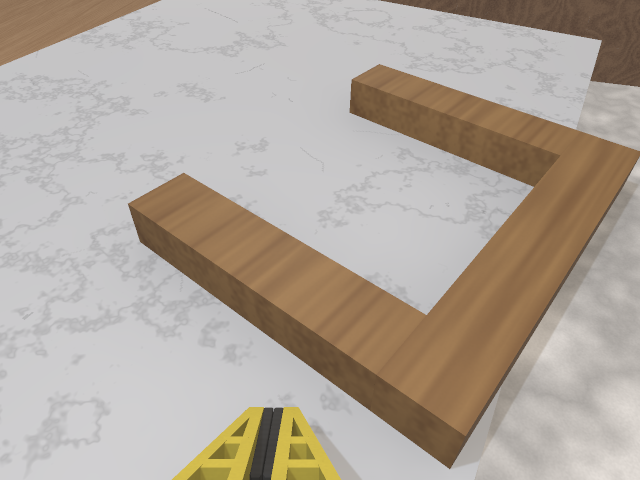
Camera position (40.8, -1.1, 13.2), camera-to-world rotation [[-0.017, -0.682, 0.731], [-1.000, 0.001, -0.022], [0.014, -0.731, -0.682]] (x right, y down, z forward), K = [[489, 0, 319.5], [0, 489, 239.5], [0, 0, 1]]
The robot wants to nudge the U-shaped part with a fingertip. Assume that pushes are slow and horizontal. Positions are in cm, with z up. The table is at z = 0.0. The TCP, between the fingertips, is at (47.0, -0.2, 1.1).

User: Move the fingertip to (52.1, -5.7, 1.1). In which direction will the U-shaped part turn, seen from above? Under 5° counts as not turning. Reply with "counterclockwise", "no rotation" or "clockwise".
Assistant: counterclockwise

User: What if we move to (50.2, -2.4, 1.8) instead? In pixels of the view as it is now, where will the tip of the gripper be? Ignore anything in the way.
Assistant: (349, 304)

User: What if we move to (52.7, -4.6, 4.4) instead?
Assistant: (423, 183)

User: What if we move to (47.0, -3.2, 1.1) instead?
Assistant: (389, 417)

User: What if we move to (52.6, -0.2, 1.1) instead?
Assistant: (282, 263)
